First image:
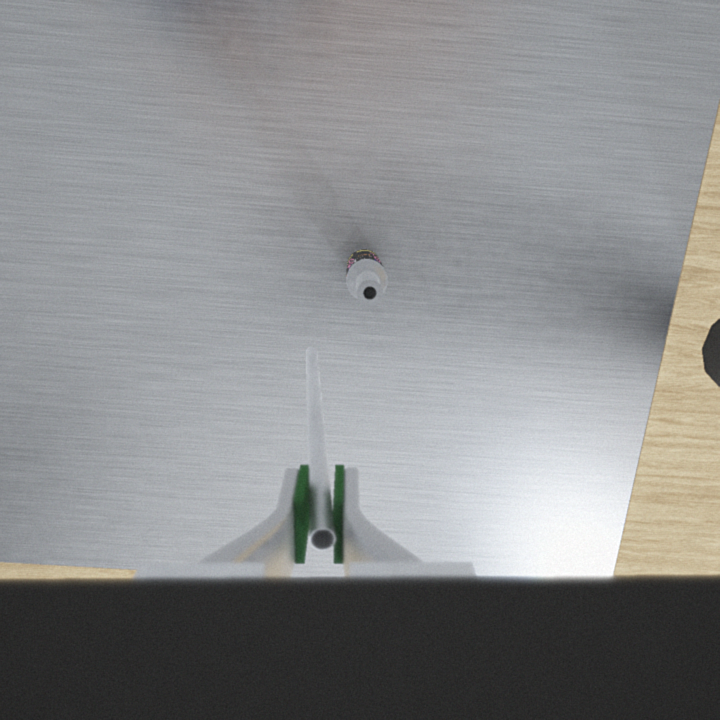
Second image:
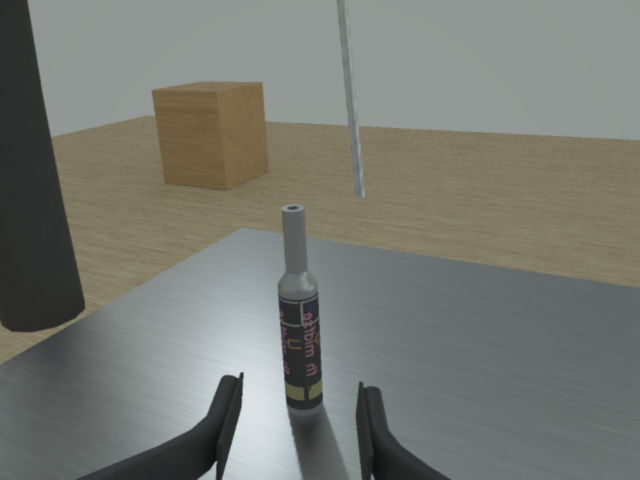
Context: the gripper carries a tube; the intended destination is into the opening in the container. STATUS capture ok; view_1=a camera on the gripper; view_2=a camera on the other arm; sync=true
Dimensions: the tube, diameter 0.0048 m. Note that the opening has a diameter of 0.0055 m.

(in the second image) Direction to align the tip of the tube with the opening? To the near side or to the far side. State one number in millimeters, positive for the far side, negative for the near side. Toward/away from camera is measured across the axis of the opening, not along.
-13.3

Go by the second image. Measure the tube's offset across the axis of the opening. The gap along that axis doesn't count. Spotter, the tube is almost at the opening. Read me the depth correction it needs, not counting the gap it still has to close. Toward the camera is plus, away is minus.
+13.3 mm

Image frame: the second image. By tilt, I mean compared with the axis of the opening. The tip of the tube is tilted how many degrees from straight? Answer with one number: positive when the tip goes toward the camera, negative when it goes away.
+2°

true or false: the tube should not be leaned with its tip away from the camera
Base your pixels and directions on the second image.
false

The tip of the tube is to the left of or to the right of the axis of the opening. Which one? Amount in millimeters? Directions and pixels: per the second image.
Right, 31.9 mm

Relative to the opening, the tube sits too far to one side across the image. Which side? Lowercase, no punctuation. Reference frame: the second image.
right

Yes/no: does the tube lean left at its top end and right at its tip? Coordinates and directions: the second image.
yes

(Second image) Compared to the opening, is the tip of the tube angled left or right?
Right.
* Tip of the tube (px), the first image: (311, 351)
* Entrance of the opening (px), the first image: (369, 293)
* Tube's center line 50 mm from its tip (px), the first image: (313, 389)
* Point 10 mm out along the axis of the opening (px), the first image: (370, 296)
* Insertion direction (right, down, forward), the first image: [-0.02, -0.26, 0.96]
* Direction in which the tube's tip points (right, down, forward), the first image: [-0.10, -0.26, 0.96]
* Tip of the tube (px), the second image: (360, 196)
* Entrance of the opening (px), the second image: (293, 208)
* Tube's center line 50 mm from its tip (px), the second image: (350, 90)
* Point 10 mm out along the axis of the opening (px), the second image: (291, 187)
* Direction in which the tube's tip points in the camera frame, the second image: [0.11, 0.94, 0.33]
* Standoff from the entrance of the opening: 0.3 mm
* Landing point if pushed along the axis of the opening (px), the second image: (360, 197)
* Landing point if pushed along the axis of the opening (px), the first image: (311, 351)

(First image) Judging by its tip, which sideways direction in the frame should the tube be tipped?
Right

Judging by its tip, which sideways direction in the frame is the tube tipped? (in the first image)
Left

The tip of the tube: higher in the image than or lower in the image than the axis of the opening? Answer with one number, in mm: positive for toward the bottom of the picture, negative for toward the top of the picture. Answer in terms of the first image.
24.6
